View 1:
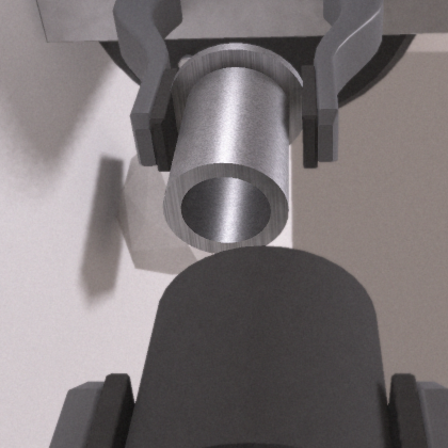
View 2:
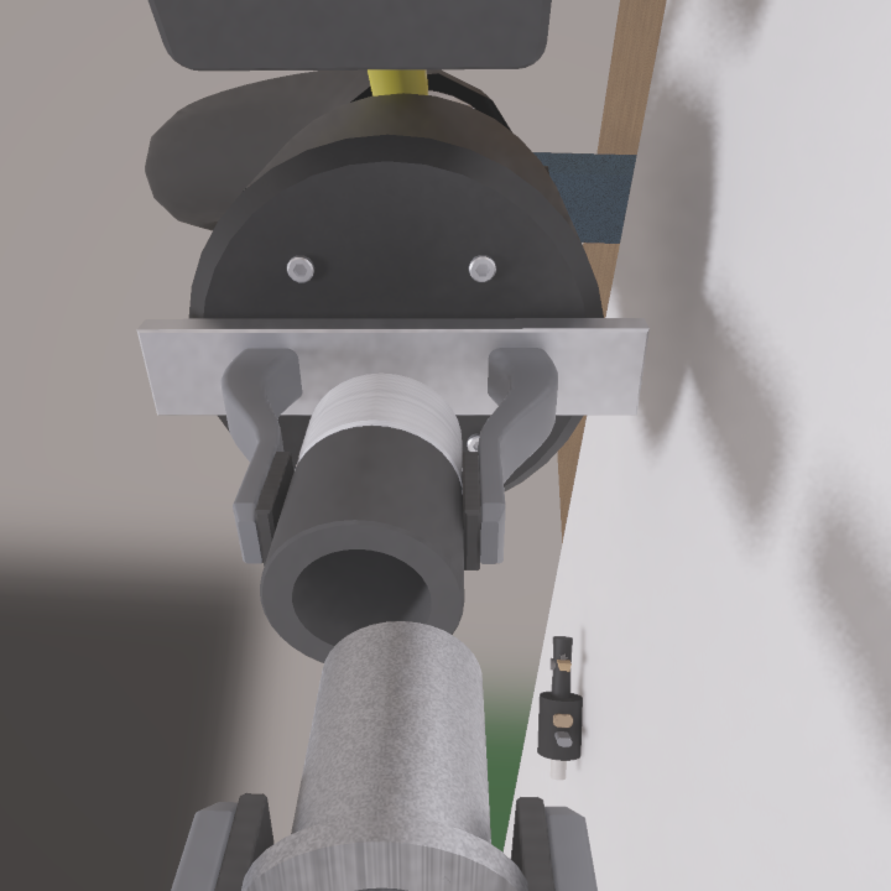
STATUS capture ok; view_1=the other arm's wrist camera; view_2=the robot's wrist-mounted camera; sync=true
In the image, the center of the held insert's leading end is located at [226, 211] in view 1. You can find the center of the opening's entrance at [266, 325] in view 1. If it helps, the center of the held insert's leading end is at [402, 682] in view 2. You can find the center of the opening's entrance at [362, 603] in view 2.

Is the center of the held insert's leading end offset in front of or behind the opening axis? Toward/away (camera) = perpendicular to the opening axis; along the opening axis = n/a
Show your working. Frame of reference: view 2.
View 2: leading end at [402, 682], opening at [362, 603]
View 1: leading end at [226, 211], opening at [266, 325]
Let g be the gap along the axis, d the offset away from view 2's camera, and s the offset to the right in view 2
s ≈ 5.7 mm
In view 2 it looks 7.7 mm out along the axis: 0.7 g + 0.71 d - 0.03 s = 7.7
In view 1 it looks 14.3 mm out along the axis: 0.77 g - 0.63 d - 0.12 s = 14.3
Solving: g = 15.8 mm, d = -4.5 mm
=> in front
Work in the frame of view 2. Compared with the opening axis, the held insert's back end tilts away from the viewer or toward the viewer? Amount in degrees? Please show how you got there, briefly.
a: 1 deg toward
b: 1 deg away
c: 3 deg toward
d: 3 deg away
Leading end at [402, 682]
20 mm back along its center line: [390, 861]
If it were straight, that would be at [388, 869]
The difference has a component of 7.5 px toward the viewer
At about 6.48 px/mm, that's 7.5 / 6.48 = 1.2 mm
Its back end leans asin(1.2 / 20) = 3° that way, so its leading end points away from the viewer
=> c
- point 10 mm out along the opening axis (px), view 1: [270, 262]
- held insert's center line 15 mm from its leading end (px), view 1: [234, 142]
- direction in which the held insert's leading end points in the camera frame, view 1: [0.01, 0.53, -0.85]
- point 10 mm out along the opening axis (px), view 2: [353, 664]
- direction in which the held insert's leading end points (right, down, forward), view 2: [0.00, -0.49, 0.87]
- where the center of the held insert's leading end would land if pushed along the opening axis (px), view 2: [409, 581]
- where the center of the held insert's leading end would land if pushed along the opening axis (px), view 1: [212, 303]
